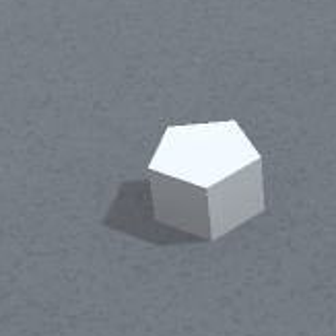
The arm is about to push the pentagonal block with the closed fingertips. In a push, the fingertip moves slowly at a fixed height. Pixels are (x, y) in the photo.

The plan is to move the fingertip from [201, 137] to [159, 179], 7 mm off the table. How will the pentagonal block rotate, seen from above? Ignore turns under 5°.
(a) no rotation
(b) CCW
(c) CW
b
